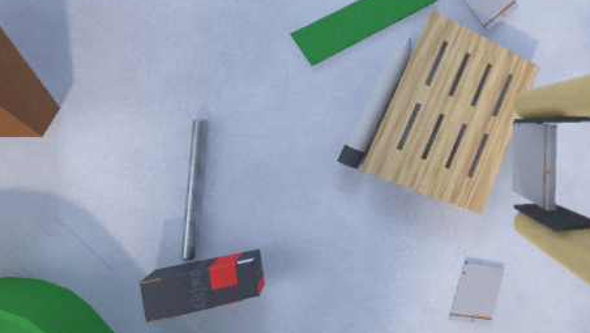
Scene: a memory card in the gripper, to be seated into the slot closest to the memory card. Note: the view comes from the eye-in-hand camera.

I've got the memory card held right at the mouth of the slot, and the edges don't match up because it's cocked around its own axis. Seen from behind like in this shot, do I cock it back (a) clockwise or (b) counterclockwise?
a

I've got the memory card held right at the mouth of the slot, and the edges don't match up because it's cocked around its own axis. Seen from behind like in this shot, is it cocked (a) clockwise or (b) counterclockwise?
b

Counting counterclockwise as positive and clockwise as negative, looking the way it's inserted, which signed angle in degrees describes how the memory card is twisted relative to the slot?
23°

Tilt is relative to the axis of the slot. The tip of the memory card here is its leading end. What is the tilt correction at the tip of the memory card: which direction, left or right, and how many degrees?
Left, 3°

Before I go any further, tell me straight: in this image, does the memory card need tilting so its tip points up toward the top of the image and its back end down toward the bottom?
No

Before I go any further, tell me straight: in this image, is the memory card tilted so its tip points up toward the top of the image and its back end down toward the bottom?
Yes
